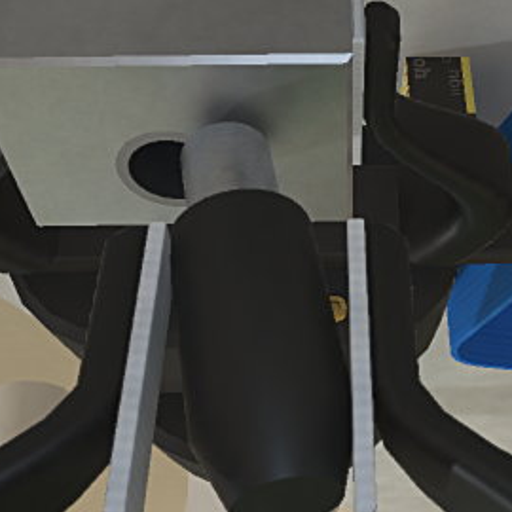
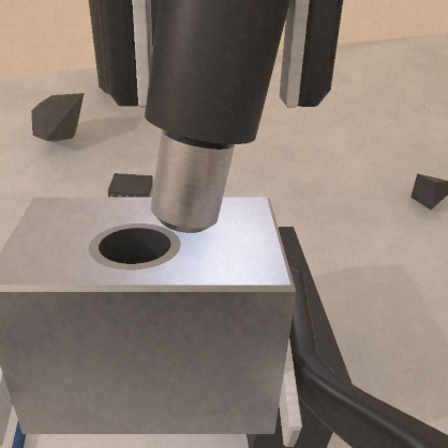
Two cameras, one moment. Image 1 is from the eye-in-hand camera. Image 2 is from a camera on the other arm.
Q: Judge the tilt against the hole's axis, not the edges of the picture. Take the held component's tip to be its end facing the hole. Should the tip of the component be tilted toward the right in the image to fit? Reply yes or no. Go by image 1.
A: yes

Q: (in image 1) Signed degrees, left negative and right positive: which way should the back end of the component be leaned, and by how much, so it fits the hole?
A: -9.6°

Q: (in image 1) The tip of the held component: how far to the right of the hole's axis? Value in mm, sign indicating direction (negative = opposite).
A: +5

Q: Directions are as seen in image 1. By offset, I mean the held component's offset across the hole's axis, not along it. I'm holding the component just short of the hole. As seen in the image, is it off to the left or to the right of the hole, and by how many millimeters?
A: To the right, 5 mm

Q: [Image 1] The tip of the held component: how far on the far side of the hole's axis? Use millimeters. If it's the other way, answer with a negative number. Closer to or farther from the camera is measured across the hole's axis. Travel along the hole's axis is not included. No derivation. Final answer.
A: -6

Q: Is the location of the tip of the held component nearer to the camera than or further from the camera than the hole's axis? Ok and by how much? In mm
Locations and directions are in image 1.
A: 6 mm nearer

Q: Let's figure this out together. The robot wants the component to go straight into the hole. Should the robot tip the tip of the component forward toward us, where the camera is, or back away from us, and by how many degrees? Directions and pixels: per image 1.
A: Forward toward us, 5.5 degrees.
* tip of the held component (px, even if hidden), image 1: [224, 147]
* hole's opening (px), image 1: [172, 170]
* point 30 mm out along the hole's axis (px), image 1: [144, 401]
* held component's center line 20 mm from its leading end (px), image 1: [249, 286]
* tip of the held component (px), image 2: [182, 222]
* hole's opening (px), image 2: [134, 245]
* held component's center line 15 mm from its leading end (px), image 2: [202, 117]
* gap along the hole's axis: 1 mm
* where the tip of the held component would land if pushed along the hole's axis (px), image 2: [182, 228]
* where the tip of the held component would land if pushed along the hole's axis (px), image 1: [224, 140]

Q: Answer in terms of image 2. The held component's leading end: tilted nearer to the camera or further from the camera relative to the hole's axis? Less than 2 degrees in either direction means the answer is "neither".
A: nearer

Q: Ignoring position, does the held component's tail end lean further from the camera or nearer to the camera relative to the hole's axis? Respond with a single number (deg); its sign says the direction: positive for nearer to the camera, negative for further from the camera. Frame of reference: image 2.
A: -2.5
